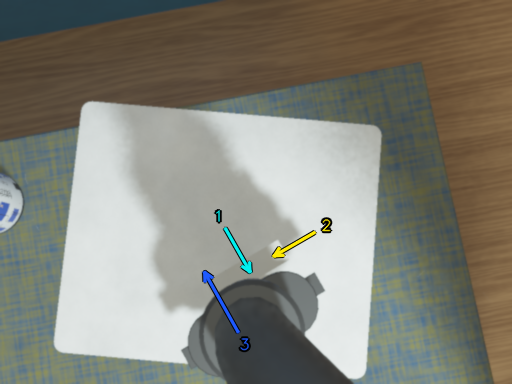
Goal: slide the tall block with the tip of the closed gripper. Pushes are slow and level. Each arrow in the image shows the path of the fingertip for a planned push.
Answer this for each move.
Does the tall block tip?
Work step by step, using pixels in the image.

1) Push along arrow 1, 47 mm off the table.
Center of mass: (248, 270)
Path: (225, 228) to (249, 271)
The push is 47 mm up, and the edge of the base is 8 mm past the center of mass.
Tipping takes table friction over about 0.2, and most tables have more.
Answer: Yes.
